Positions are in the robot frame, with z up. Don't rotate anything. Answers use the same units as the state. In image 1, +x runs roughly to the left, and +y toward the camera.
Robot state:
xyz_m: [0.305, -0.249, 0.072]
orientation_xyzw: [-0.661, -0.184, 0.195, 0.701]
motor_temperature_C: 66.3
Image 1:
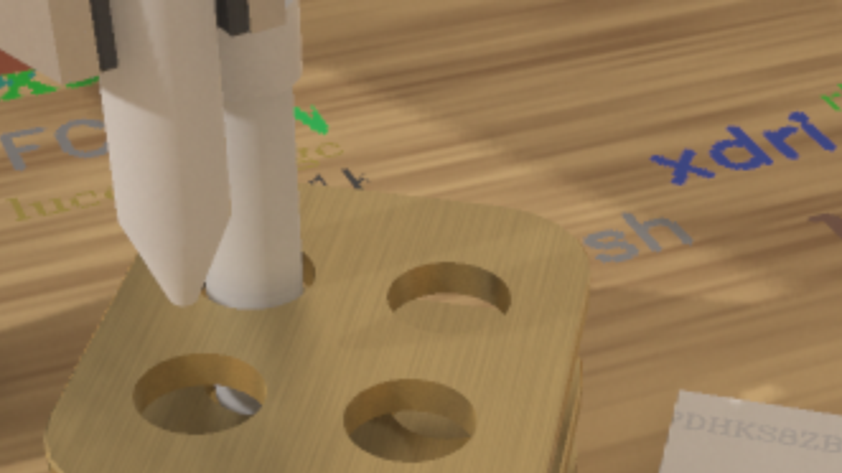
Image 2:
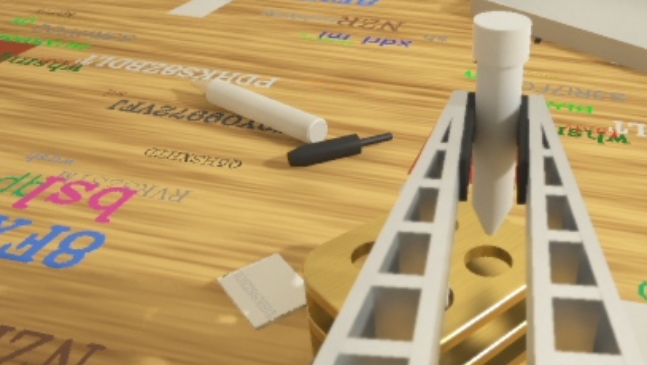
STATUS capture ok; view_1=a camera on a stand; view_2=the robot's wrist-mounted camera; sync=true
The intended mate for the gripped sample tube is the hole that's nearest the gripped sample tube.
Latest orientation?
[-0.661, -0.184, 0.195, 0.701]

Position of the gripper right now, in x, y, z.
[0.305, -0.249, 0.072]

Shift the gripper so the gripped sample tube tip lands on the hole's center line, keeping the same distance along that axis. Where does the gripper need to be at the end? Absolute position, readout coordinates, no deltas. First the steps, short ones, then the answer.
Now at [0.305, -0.249, 0.072]
Move by [-0.001, 0.001, 0.000]
x: 0.305 - 0.001 = 0.304
y: -0.249 + 0.001 = -0.248
z: 0.072 + 0.000 = 0.072
Final answer: [0.304, -0.248, 0.072]
